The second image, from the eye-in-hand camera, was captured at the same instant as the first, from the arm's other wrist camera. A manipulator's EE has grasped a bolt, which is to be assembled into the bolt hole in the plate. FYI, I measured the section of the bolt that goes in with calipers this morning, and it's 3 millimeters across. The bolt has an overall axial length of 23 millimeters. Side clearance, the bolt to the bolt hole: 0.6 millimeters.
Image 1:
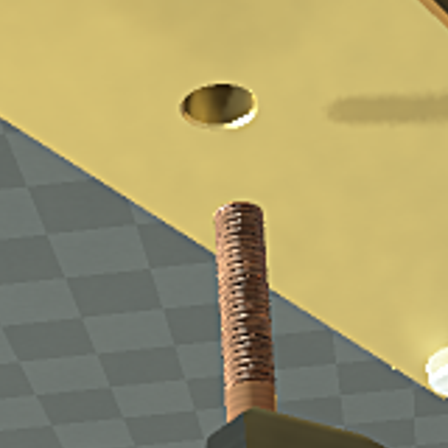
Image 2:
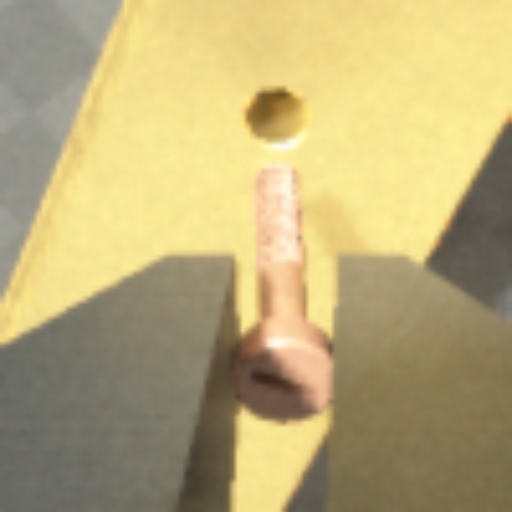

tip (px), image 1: (238, 213)
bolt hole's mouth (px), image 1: (219, 107)
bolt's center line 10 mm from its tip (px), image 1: (248, 363)
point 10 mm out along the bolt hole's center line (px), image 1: (230, 253)
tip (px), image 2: (276, 181)
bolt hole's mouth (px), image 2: (277, 118)
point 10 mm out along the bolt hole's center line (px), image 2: (276, 192)
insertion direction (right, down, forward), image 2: [-0.04, -0.57, 0.82]
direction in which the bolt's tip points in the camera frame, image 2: [-0.06, -0.55, 0.83]
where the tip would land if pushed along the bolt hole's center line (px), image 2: (277, 128)
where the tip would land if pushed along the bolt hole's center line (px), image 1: (230, 111)
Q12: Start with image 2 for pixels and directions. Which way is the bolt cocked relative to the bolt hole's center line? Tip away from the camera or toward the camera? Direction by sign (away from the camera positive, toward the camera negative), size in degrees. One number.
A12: 1.4
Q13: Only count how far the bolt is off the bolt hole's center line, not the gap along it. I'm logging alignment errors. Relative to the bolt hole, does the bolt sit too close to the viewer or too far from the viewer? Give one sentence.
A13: It sits too far from the viewer.
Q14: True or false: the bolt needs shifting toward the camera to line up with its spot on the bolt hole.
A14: True
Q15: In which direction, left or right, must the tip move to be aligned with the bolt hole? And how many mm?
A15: 0 mm
